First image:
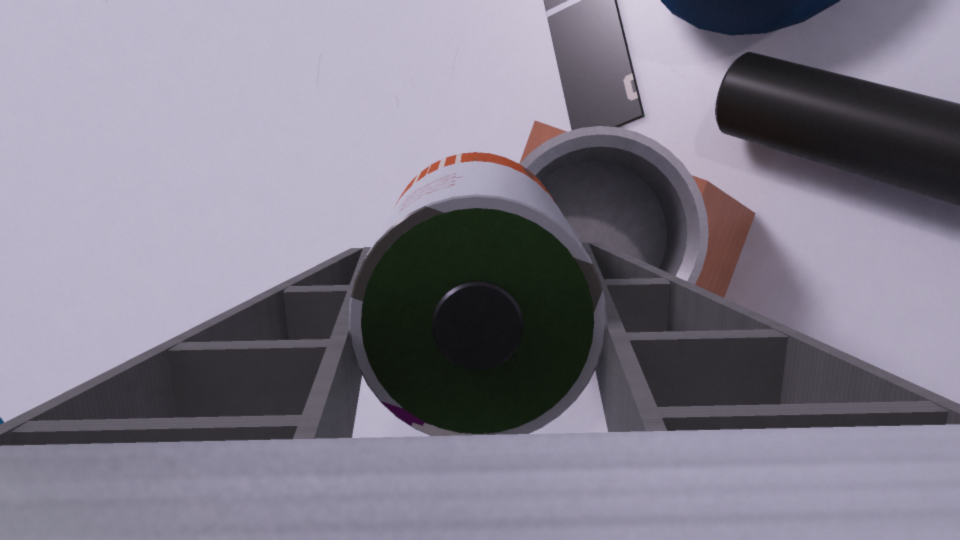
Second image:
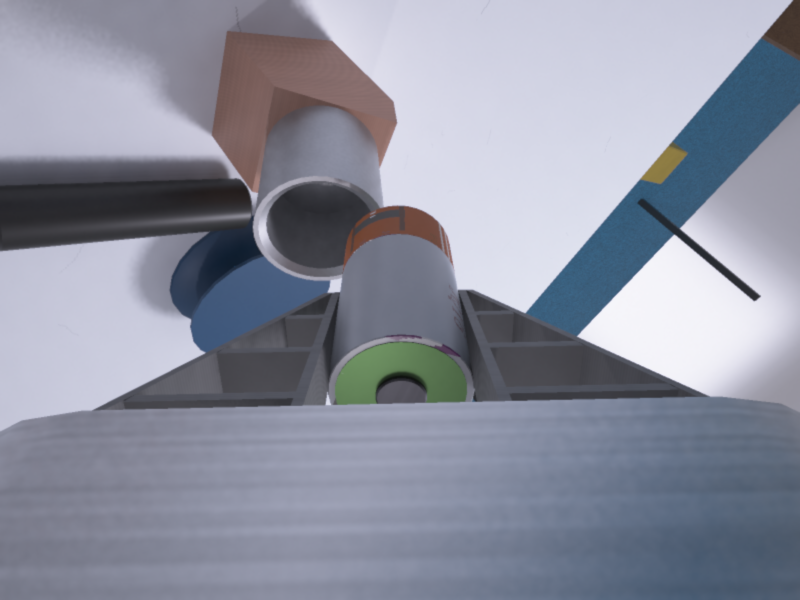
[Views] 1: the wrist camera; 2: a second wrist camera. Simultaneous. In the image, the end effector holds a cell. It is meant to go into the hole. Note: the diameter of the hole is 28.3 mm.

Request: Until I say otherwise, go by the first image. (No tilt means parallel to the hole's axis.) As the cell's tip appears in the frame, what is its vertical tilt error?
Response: Tip tilted up

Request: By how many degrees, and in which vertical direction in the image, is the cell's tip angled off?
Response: 10.6° up

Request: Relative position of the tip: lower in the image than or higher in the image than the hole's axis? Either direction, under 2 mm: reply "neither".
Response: neither
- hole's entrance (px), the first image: [600, 233]
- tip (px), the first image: [475, 237]
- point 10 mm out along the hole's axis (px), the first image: [604, 231]
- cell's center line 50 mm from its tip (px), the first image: [477, 323]
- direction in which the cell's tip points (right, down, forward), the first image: [-0.01, -0.20, 0.98]
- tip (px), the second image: [398, 252]
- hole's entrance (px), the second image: [320, 232]
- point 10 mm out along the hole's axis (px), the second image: [320, 257]
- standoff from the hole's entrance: 10.4 mm
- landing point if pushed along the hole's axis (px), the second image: [394, 226]
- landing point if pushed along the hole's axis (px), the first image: [480, 238]

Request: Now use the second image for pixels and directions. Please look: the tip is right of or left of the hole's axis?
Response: right

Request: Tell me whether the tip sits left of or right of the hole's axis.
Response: right
